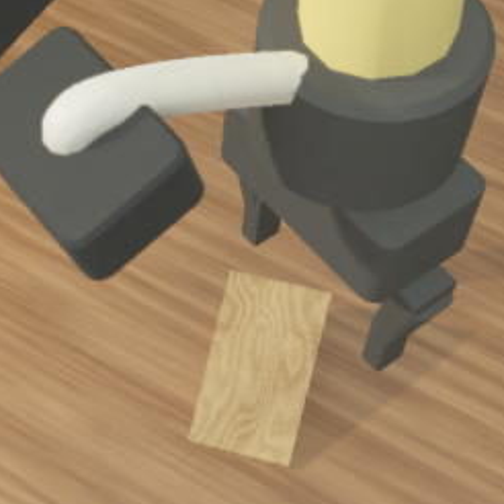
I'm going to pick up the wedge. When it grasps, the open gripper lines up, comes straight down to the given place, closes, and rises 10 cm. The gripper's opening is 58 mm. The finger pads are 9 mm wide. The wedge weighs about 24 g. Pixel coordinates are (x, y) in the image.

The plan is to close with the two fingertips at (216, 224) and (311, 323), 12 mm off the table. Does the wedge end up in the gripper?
No.
